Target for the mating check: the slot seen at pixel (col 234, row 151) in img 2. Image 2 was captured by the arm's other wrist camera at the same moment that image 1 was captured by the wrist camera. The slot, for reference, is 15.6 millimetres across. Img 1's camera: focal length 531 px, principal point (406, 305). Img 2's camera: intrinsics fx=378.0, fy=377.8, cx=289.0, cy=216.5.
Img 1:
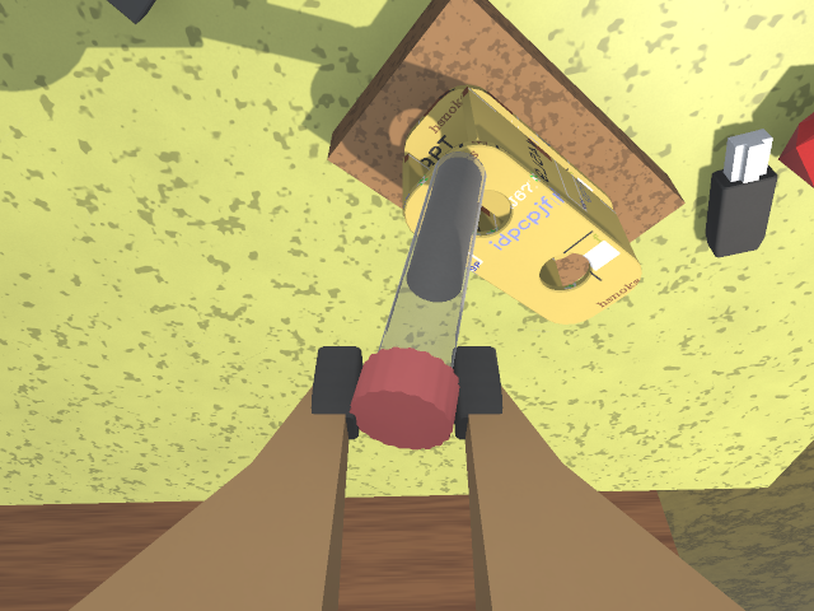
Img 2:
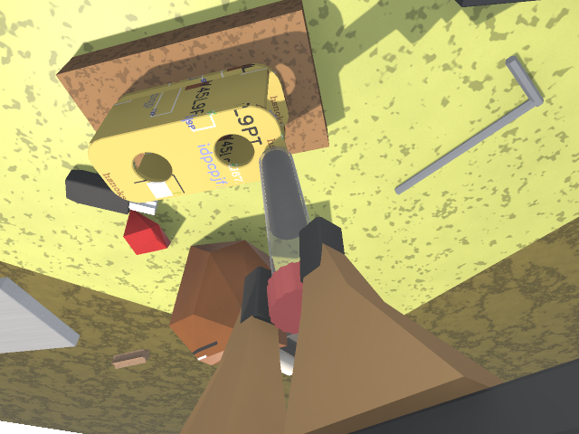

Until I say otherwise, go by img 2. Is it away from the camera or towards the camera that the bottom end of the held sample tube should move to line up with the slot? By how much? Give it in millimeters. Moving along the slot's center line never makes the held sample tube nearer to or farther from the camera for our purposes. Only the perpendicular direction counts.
0.4 mm towards

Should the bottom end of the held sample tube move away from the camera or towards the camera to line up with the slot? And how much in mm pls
0.4 mm towards

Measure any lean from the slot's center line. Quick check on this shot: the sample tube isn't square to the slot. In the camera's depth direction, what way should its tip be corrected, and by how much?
Toward the camera, 9.9°

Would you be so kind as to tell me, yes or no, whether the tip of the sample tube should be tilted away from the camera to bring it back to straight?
No
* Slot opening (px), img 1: (483, 214)
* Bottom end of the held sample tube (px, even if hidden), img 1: (460, 173)
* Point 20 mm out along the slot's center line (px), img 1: (491, 262)
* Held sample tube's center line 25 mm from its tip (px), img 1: (445, 233)
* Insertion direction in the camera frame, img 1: [0.00, -0.72, 0.70]
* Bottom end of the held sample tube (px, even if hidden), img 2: (275, 161)
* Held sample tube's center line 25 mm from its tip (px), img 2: (282, 196)
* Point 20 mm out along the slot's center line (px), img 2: (228, 185)
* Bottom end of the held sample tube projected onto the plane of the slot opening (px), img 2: (276, 157)
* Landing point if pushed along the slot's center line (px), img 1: (459, 168)

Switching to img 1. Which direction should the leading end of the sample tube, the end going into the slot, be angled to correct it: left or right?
left

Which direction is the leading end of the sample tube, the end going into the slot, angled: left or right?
right

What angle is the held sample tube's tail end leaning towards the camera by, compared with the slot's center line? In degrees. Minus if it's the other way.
2.4

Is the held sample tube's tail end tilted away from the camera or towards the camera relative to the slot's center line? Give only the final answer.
Towards

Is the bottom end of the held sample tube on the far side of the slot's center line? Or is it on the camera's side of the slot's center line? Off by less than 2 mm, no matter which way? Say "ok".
Camera's side

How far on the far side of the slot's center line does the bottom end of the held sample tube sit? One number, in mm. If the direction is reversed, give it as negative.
-15.8
